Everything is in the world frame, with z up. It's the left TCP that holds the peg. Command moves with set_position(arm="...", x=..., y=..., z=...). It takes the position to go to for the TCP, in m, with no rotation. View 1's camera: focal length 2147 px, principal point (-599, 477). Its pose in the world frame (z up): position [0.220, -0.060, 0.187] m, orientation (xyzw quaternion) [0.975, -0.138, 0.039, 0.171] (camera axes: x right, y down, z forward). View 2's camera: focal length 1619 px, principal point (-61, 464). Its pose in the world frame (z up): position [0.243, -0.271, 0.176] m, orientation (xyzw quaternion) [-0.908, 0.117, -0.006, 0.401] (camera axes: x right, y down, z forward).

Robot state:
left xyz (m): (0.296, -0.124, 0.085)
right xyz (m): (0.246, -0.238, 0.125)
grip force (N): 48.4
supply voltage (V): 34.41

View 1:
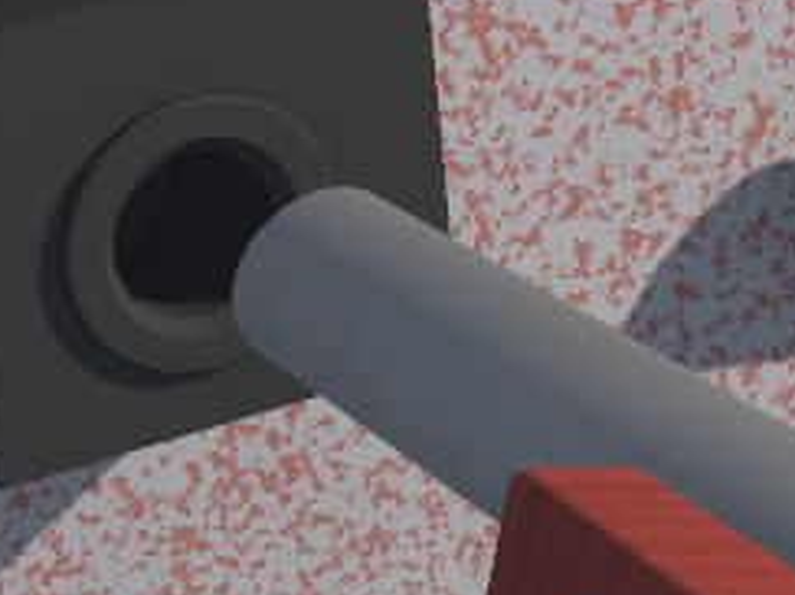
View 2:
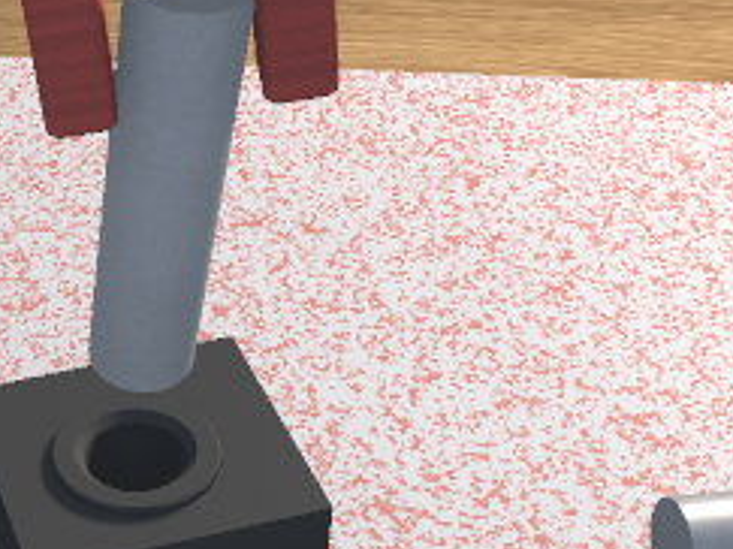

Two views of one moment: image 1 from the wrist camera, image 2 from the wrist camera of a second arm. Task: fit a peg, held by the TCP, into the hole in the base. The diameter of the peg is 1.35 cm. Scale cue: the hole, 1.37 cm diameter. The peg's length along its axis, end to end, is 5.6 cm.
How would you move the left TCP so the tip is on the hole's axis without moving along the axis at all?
set_position(arm="left", x=0.295, y=-0.125, z=0.085)
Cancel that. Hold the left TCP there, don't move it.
set_position(arm="left", x=0.296, y=-0.124, z=0.085)
